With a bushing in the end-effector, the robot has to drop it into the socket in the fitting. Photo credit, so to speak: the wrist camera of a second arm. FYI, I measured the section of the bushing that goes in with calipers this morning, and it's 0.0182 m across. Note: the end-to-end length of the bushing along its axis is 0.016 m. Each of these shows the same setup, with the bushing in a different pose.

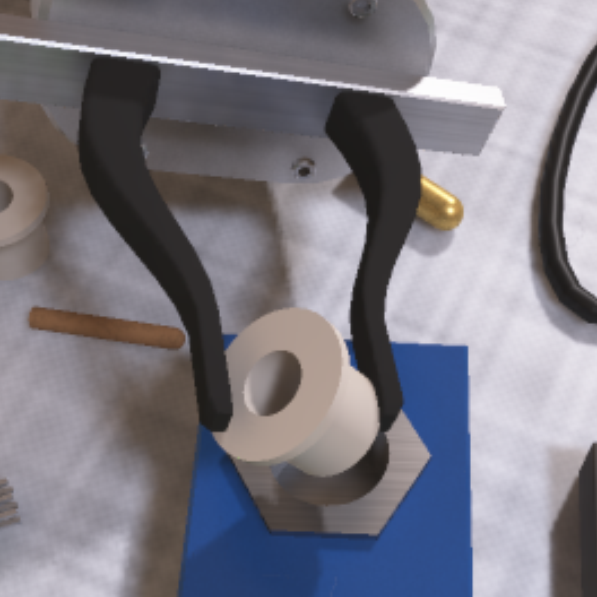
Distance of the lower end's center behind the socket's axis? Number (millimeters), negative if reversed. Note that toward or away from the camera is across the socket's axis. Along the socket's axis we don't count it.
-3.0

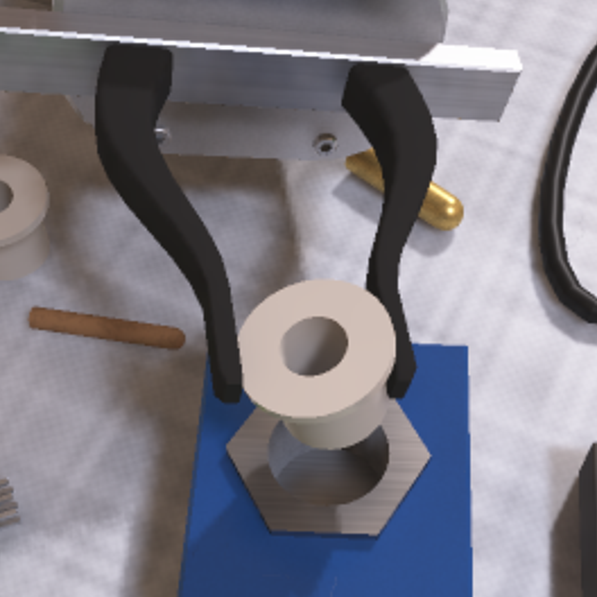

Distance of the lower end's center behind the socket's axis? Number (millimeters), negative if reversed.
2.3

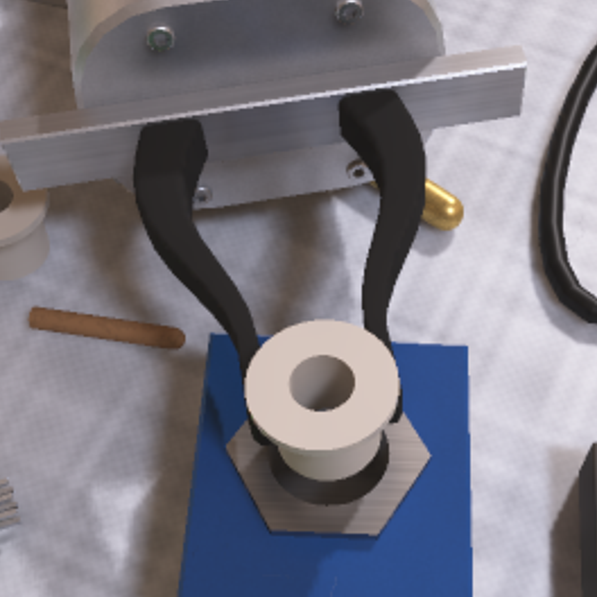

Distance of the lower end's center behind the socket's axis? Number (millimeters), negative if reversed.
1.9

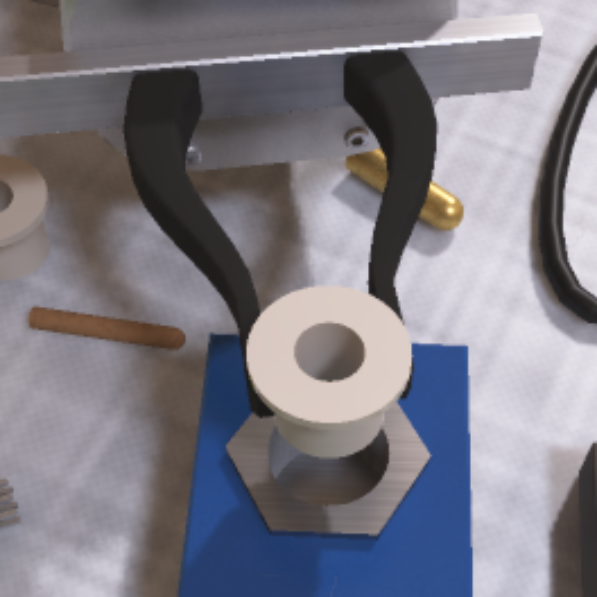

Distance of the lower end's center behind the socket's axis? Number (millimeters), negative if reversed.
0.0

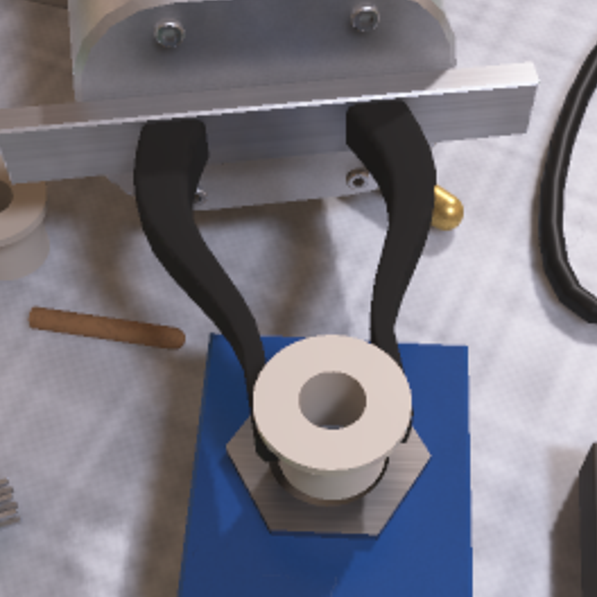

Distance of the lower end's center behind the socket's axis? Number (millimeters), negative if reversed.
-3.1

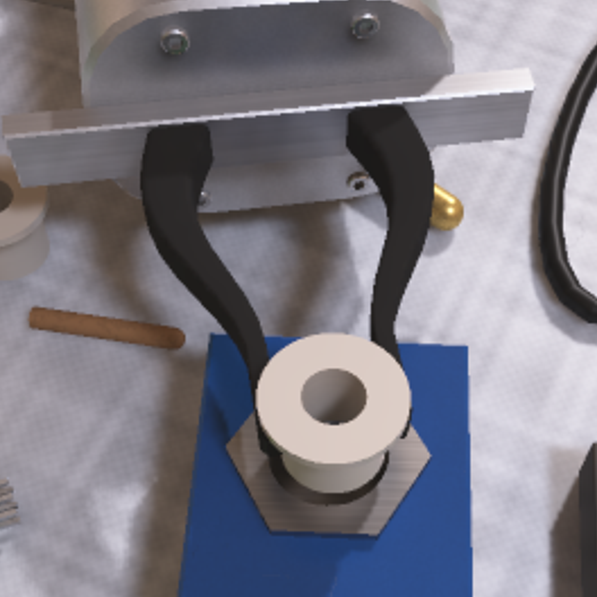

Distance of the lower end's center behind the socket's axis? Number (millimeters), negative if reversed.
0.0

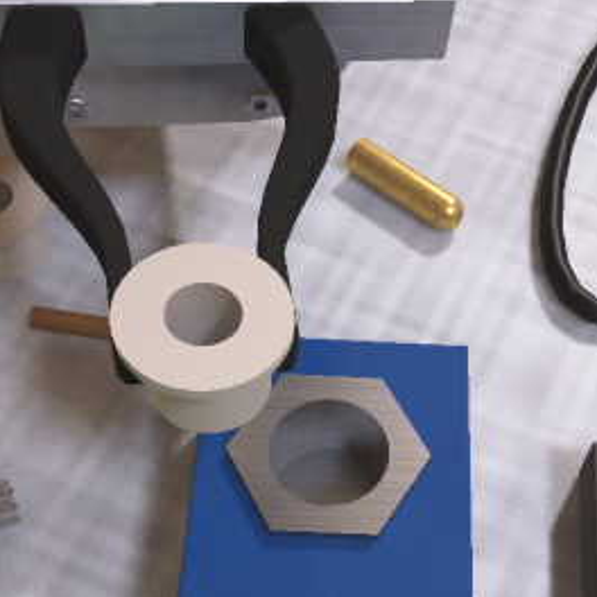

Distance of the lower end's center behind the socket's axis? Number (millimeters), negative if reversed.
-1.3

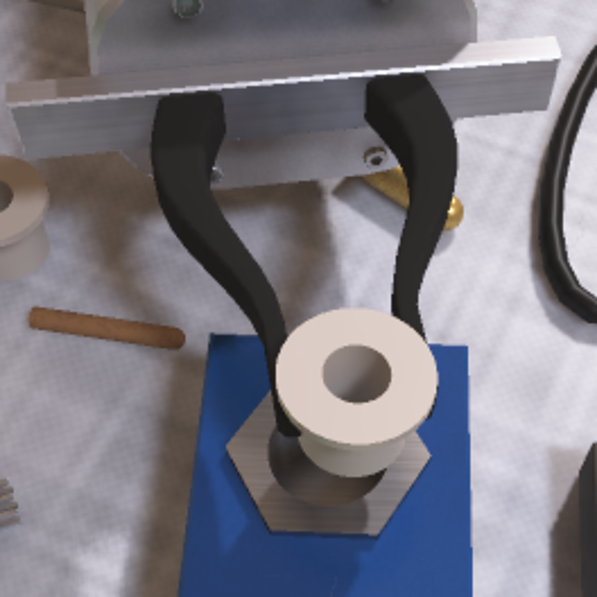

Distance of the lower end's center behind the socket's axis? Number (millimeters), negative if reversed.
-1.3
